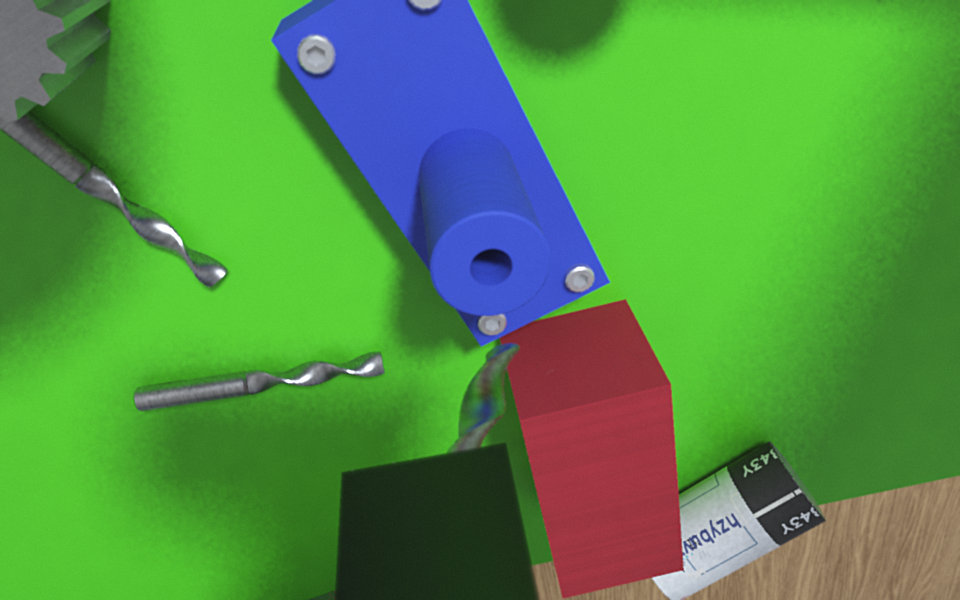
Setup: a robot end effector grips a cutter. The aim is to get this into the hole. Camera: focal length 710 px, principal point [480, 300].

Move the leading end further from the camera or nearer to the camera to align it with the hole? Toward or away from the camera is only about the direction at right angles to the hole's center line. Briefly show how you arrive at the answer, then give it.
Leading end at [502, 352], hole at [491, 267]
Gap along the axis ≈ 9.9 mm
Pushed straight in, it lands at [493, 314]
Its miss has a component of 46.5 px further from the camera
Scale that way ≈ 5.29 px/mm
Offset = 46.5 / 5.29 = 8.8 mm
Answer: nearer
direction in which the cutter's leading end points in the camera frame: [0.24, -0.56, 0.80]
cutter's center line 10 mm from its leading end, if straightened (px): [513, 397]
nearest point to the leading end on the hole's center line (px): [500, 303]
